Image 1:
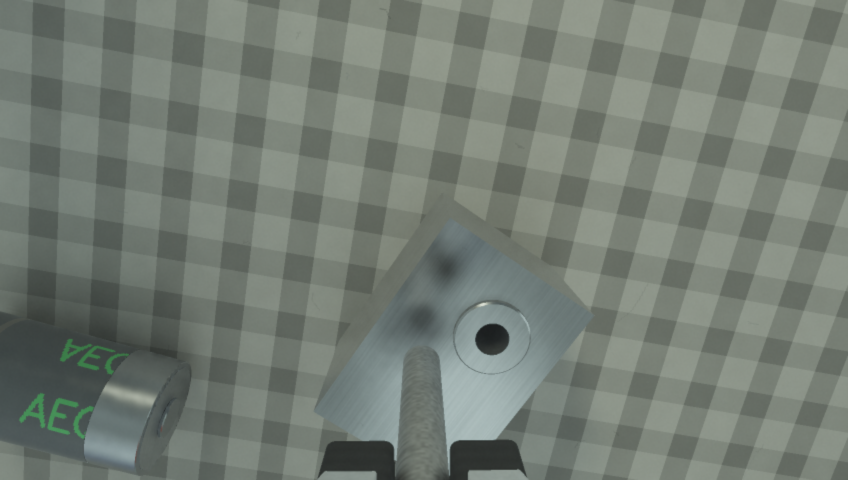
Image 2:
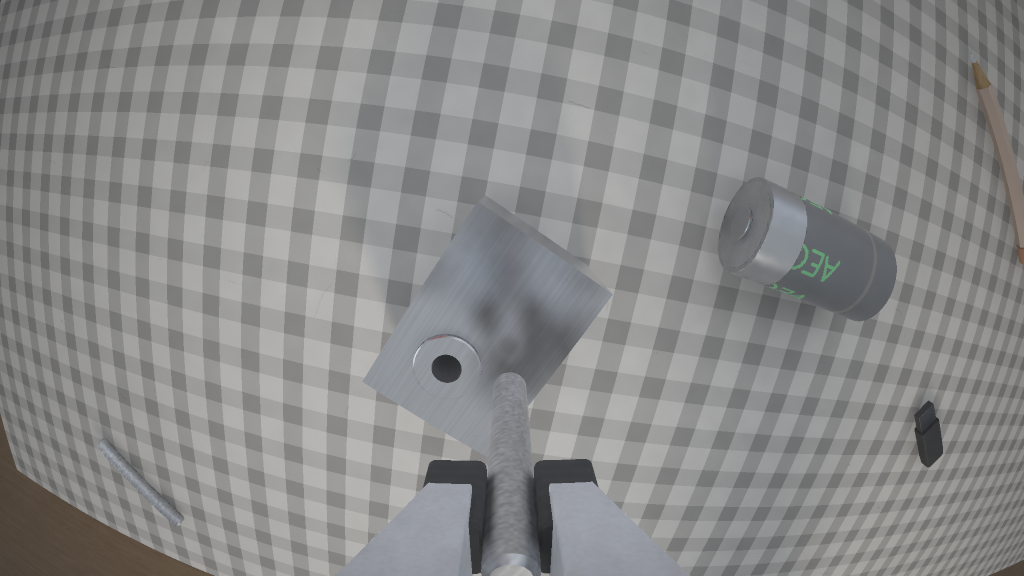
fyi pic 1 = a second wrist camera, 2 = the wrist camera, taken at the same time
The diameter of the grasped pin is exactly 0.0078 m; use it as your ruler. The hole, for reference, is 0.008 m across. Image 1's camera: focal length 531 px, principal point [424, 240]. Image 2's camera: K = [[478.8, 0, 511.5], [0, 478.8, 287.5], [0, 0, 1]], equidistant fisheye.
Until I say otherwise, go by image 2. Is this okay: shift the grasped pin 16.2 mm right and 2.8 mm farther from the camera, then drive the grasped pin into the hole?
No. That move goes the wrong way. Move the grasped pin 16.2 mm left and 2.8 mm farther from the camera. Then slide it straight in.
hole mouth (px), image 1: [492, 339]
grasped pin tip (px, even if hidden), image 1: [421, 360]
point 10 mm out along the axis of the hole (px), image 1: [498, 358]
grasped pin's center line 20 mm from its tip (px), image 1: [421, 410]
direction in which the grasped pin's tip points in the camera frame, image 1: [-0.01, -0.23, 0.97]
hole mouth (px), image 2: [446, 368]
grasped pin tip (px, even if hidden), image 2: [509, 385]
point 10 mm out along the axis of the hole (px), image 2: [441, 384]
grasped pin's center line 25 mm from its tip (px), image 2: [510, 439]
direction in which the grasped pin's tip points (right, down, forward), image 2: [-0.01, -0.23, 0.97]
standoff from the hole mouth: 10.4 mm
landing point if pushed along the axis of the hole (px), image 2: [509, 368]
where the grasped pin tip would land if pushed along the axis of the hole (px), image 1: [421, 340]
